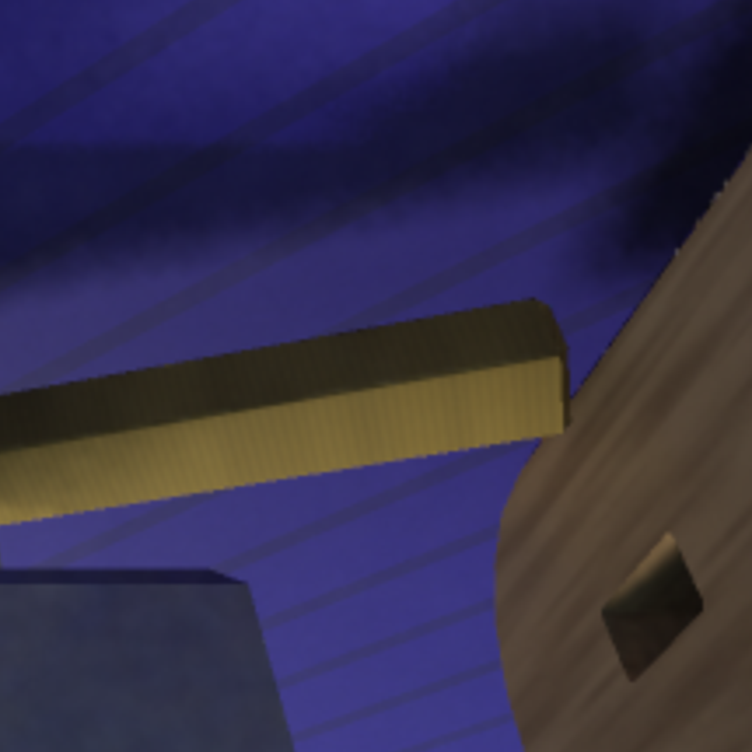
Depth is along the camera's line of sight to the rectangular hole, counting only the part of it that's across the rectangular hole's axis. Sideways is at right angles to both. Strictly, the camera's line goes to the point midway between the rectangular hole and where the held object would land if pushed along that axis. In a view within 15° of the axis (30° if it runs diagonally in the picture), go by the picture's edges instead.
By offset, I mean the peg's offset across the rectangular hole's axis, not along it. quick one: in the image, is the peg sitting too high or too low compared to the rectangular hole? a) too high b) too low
a
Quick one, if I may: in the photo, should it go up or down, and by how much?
Down, 10.4 mm
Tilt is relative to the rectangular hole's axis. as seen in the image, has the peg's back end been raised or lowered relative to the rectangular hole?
it's been lowered.
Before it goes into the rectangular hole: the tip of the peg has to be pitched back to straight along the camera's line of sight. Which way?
Away from the lens
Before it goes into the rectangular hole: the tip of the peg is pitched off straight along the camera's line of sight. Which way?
Toward the lens
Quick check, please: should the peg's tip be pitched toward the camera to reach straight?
No
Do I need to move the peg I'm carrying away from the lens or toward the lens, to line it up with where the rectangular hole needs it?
I need to move it toward the lens.
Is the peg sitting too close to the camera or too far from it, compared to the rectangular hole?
Too far
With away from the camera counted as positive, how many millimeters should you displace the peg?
-0.7 mm
